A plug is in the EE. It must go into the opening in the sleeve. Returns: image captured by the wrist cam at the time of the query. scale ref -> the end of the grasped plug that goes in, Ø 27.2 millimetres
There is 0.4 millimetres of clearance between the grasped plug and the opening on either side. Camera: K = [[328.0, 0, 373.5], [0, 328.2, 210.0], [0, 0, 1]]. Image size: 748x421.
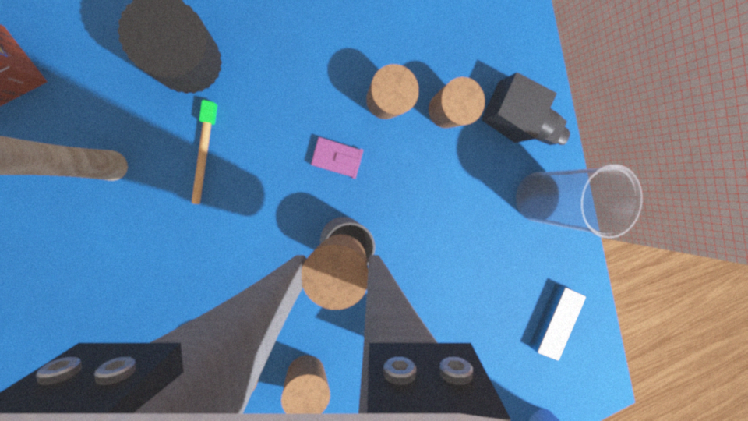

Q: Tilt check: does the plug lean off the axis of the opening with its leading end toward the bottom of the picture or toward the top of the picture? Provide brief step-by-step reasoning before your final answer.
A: Leading end at (341, 258)
20 mm back along its center line: (336, 272)
If it were straight, that would be at (346, 268)
The difference has a component of 3.4 px toward the bottom of the picture
At about 2.21 px/mm, that's 3.4 / 2.21 = 1.5 mm
Its rear end leans asin(1.5 / 20) = 4° that way, so its leading end points toward the top of the picture
Answer: up
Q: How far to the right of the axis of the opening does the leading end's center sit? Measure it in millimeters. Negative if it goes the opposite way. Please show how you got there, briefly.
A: Leading end at (341, 258), opening at (349, 248)
Gap along the axis ≈ 24.7 mm
Pushed straight in, it lands at (336, 248)
Its miss has a component of 13.2 px to the left
Scale that way ≈ 1.72 px/mm
Offset = 13.2 / 1.72 = 7.7 mm
Answer: -7.7
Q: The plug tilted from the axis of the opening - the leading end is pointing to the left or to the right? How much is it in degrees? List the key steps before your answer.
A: Leading end at (341, 258)
20 mm back along its center line: (336, 272)
If it were straight, that would be at (346, 268)
The difference has a component of 9.4 px to the left
At about 2.25 px/mm, that's 9.4 / 2.25 = 4.2 mm
Its rear end leans asin(4.2 / 20) = 12° that way, so its leading end points to the right
Answer: 12 deg right
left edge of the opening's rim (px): (325, 249)
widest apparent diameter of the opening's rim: 48 px
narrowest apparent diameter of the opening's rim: 46 px
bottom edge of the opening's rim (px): (349, 272)
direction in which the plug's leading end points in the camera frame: [0.00, -0.16, 0.99]
